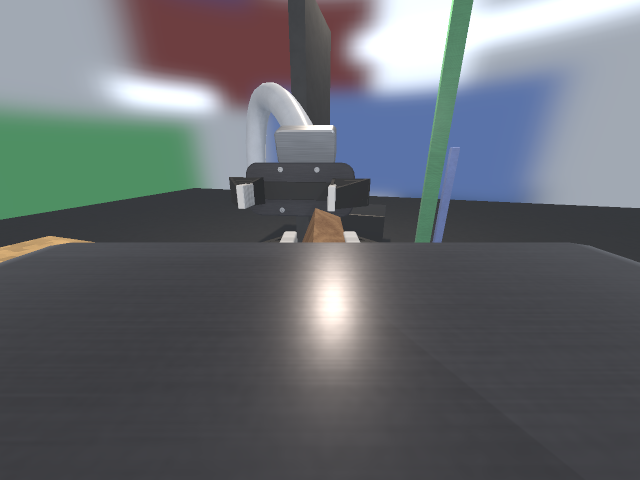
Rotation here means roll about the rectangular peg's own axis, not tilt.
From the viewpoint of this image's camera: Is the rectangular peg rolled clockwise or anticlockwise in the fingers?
clockwise
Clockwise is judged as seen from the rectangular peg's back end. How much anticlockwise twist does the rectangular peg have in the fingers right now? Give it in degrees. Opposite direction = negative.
-20.9
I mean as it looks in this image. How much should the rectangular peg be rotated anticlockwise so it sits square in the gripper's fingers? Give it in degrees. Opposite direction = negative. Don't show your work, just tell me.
20.9
